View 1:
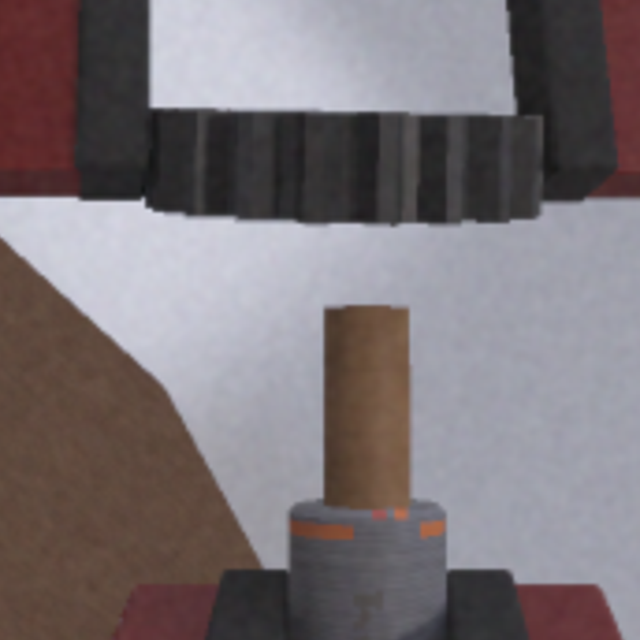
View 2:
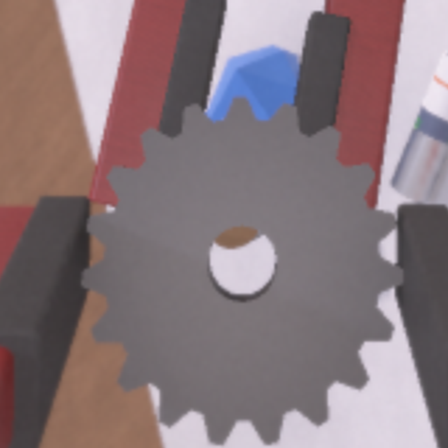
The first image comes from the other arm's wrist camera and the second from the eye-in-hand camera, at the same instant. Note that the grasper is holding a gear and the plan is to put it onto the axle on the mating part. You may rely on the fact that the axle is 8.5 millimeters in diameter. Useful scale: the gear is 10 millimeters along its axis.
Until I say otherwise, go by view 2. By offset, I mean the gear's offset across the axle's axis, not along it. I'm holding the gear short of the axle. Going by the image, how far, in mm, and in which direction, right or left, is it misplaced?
1.7 mm, right

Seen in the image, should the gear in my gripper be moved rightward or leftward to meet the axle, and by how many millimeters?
Leftward, 1.7 mm

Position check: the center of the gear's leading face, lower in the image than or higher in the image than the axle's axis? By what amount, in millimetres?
3.4 mm lower

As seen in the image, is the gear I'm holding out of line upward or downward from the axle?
downward

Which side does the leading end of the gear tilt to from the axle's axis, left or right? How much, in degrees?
0°

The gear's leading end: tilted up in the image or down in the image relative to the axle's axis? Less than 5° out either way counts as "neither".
down

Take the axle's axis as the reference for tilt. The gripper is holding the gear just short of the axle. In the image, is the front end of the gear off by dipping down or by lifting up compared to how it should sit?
down
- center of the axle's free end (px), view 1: [367, 306]
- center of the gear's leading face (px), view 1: [343, 209]
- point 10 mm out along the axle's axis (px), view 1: [367, 205]
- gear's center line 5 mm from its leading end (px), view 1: [345, 160]
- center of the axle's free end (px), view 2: [231, 217]
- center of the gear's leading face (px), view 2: [242, 258]
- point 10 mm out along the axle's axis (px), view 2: [229, 231]
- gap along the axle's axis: 9.8 mm
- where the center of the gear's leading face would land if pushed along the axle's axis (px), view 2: [243, 242]
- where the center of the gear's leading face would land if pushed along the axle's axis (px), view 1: [343, 307]

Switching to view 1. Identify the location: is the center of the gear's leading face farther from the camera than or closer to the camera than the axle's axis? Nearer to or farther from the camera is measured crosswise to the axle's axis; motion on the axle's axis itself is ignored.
farther

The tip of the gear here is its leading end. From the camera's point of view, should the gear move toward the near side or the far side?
Toward the near side.
